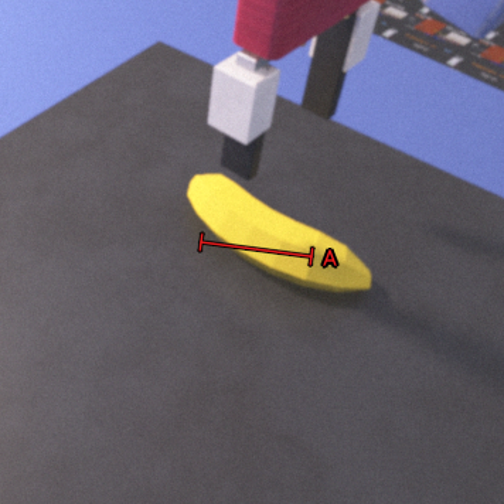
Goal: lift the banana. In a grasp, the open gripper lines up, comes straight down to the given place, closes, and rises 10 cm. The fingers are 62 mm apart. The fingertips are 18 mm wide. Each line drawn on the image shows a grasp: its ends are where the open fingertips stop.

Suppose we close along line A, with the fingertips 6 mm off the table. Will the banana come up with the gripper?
No.
